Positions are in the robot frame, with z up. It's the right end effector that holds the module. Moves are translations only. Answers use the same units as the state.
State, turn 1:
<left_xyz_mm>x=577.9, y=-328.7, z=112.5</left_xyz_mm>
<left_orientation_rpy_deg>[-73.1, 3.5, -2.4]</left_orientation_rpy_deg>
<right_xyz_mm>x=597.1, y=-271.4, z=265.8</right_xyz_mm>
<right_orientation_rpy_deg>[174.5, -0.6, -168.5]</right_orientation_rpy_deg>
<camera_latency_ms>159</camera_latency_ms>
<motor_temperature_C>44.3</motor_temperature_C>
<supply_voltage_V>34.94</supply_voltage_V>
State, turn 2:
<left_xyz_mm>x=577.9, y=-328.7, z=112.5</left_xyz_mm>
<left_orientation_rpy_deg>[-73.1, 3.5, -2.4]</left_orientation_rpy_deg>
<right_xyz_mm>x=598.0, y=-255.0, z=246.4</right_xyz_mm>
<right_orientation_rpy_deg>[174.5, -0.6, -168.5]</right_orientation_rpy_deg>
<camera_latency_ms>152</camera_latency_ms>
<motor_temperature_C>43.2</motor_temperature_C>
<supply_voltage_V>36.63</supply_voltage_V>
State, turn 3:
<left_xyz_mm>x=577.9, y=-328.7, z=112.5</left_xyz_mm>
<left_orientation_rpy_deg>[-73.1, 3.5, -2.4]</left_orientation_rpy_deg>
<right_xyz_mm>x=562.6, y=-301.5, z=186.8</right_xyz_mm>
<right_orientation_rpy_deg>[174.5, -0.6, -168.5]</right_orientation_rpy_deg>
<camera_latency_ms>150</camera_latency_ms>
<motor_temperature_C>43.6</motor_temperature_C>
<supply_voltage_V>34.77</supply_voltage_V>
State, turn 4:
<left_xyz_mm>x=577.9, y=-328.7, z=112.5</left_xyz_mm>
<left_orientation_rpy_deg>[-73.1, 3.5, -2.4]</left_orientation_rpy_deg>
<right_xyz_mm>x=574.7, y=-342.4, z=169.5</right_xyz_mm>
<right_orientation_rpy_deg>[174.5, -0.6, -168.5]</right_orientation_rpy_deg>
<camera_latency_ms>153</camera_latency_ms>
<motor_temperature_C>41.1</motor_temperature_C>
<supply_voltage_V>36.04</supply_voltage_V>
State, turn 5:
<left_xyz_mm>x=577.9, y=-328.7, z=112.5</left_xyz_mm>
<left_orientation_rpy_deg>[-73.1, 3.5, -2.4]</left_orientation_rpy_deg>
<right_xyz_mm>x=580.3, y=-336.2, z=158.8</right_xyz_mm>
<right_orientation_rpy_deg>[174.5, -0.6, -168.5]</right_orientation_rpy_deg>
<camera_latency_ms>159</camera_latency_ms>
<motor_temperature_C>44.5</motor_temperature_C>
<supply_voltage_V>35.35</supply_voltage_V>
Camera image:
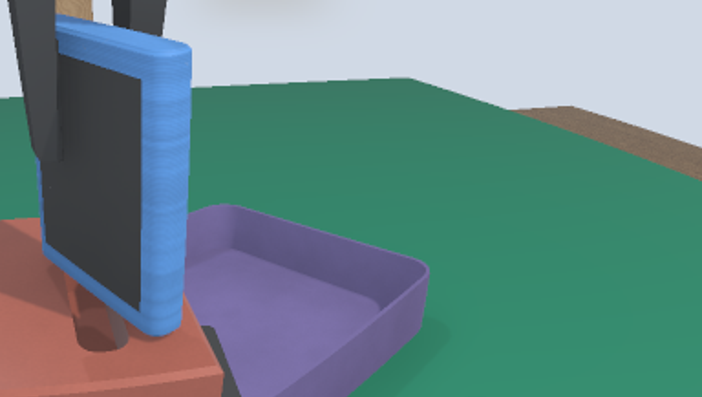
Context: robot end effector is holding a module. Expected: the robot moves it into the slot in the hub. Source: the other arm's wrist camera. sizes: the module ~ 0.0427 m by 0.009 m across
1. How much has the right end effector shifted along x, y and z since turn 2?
x=-17.7, y=-81.2, z=-87.6

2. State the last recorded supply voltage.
35.35 V
